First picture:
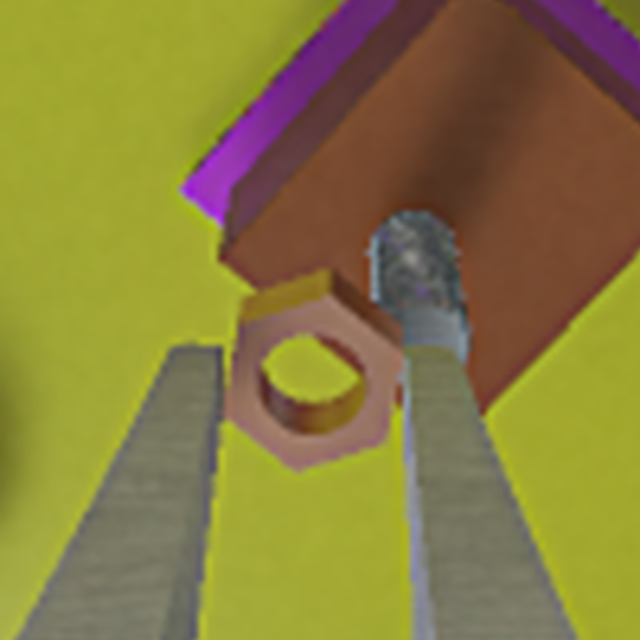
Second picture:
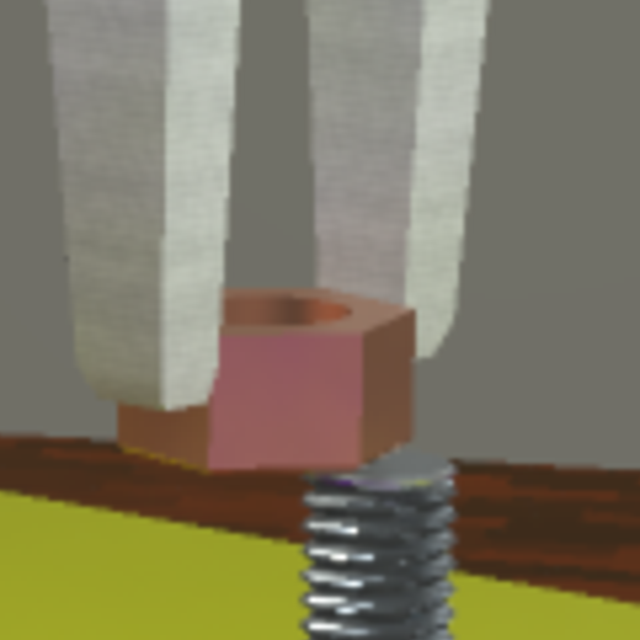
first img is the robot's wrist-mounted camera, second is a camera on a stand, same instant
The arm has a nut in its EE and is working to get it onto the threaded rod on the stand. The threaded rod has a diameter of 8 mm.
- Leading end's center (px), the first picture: [313, 353]
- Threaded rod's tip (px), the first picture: [422, 346]
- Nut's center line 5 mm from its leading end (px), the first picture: [313, 376]
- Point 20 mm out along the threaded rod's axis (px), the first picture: [432, 447]
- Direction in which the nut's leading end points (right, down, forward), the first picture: [-0.02, -0.29, 0.96]
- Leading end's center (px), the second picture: [265, 447]
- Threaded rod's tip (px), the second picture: [379, 463]
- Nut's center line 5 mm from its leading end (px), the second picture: [266, 347]
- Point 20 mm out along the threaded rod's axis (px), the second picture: [385, 70]
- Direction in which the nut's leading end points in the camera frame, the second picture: [-0.02, 0.99, 0.11]
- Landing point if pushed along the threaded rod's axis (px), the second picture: [265, 488]
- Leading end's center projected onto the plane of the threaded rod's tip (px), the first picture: [314, 344]
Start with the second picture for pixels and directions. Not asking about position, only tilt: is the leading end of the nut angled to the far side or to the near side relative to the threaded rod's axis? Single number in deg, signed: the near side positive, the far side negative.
0
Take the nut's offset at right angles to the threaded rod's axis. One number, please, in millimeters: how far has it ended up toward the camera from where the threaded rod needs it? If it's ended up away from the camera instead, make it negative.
+6.5 mm
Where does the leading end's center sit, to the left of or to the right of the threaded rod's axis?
Left
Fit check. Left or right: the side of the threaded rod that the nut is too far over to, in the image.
Left
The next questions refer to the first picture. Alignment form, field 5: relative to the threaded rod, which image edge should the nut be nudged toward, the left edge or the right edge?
Right edge
